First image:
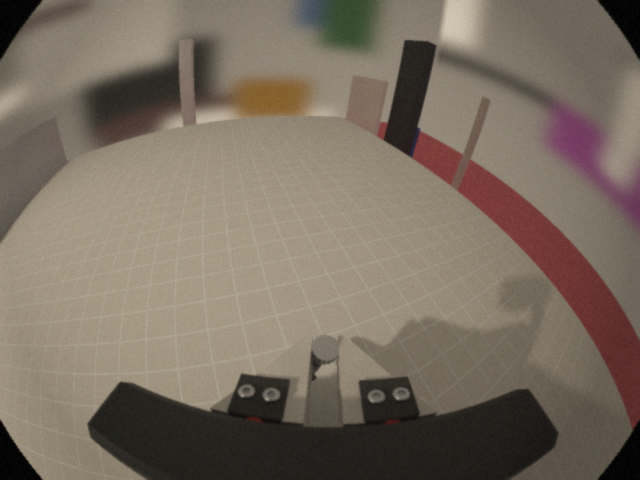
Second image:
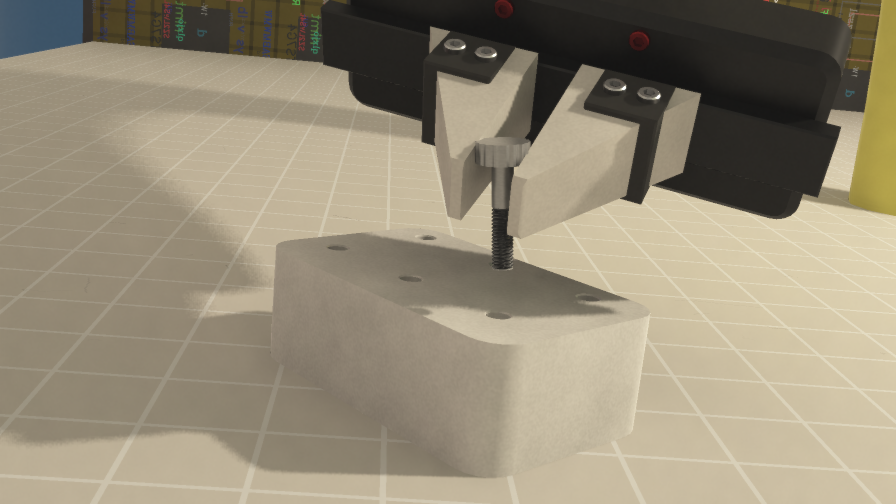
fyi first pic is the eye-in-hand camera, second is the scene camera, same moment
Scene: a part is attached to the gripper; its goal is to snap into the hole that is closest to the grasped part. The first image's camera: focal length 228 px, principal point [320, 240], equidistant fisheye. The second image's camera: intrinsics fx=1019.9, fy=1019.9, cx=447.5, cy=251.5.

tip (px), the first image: [313, 368]
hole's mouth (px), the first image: [311, 375]
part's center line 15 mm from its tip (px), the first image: [319, 358]
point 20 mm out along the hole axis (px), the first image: [315, 366]
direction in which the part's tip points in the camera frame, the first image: [-0.21, 0.76, 0.62]
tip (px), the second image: [502, 268]
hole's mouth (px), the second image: [498, 314]
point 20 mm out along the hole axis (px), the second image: [507, 229]
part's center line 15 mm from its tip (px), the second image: [502, 202]
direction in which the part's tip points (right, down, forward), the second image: [0.01, 0.97, 0.26]
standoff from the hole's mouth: 11.3 mm
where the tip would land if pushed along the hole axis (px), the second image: [497, 316]
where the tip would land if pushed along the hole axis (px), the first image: [311, 373]

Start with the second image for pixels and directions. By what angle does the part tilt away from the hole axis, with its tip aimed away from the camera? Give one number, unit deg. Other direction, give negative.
1

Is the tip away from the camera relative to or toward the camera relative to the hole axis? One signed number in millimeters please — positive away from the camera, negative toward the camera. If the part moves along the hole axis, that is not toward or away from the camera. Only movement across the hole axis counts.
-1.2

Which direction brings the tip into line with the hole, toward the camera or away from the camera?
away

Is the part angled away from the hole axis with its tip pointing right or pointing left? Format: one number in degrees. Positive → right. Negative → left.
6

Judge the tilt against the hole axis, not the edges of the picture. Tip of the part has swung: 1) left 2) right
2
